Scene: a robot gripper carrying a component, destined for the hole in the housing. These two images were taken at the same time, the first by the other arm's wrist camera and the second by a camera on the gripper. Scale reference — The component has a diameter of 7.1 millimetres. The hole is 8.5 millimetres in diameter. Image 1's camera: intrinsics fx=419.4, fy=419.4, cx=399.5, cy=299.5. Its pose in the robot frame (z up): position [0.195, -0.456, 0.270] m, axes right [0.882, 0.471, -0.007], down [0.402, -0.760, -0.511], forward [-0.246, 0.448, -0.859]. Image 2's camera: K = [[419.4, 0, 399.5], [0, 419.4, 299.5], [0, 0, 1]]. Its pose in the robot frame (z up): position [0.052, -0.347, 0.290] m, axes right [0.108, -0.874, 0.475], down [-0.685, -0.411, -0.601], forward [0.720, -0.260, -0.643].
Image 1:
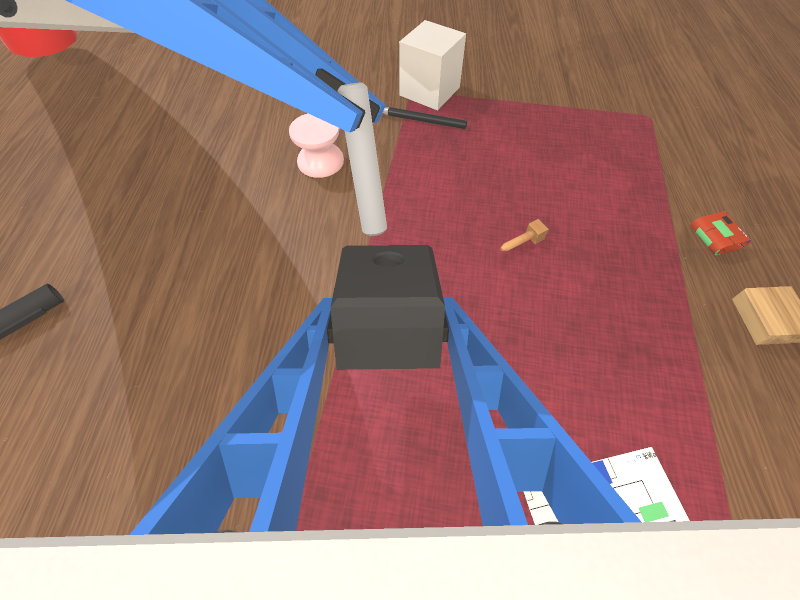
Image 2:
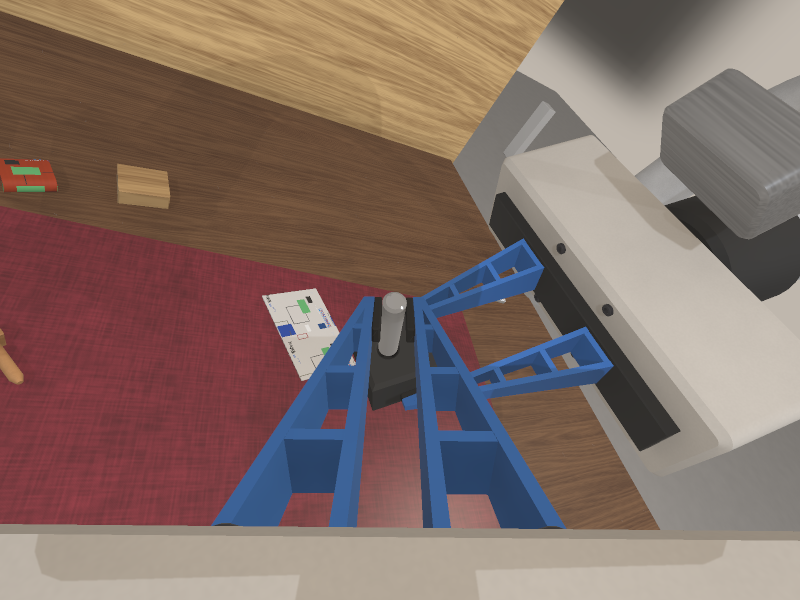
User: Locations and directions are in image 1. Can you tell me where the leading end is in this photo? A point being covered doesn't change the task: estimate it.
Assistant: (375, 232)
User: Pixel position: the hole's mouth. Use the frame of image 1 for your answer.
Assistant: (388, 258)
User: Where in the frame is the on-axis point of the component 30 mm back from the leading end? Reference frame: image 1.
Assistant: (357, 119)
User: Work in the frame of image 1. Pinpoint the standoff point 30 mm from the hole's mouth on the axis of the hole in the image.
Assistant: (387, 152)
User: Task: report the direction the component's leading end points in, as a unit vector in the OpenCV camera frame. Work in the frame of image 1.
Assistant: [0.12, 0.84, 0.52]
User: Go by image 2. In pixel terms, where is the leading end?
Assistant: (387, 347)
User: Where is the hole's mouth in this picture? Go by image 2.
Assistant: (387, 348)
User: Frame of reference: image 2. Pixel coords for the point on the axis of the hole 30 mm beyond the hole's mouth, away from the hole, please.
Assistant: (389, 305)
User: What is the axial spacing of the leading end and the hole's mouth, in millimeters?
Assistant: 7.8 mm
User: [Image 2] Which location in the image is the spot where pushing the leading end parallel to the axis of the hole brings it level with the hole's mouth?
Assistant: (387, 357)
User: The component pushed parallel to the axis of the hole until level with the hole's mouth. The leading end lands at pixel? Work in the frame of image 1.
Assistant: (375, 256)
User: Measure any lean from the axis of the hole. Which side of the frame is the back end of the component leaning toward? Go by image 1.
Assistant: Left
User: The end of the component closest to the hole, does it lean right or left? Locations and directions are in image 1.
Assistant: It leans right.
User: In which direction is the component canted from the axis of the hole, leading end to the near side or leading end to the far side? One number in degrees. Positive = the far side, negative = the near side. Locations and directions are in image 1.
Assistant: -1
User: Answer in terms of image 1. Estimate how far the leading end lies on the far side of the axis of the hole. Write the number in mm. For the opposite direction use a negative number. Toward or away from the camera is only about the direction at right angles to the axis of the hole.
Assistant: 1.4
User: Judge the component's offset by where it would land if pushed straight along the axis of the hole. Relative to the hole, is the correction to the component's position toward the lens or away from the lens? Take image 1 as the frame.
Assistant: Toward the lens
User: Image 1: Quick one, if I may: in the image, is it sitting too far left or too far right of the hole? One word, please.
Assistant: left
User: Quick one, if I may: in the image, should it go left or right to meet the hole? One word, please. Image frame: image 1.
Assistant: right
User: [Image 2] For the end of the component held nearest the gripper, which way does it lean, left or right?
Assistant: right
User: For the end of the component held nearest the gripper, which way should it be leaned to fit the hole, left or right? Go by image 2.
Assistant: left
